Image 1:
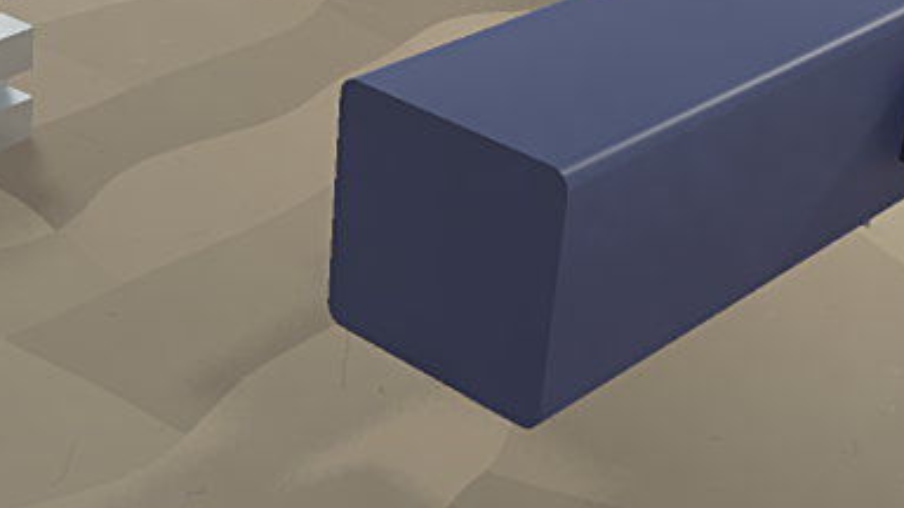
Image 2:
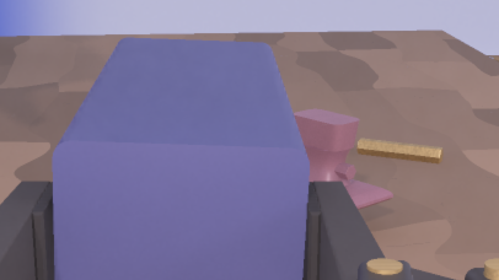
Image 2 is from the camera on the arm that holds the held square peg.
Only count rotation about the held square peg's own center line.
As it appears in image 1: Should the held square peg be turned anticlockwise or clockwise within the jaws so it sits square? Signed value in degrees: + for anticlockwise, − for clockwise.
-2
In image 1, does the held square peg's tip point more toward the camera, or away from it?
toward
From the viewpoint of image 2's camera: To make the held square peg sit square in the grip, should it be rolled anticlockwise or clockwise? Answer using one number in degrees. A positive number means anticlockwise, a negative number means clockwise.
+2
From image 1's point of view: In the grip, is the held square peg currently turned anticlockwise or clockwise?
anticlockwise
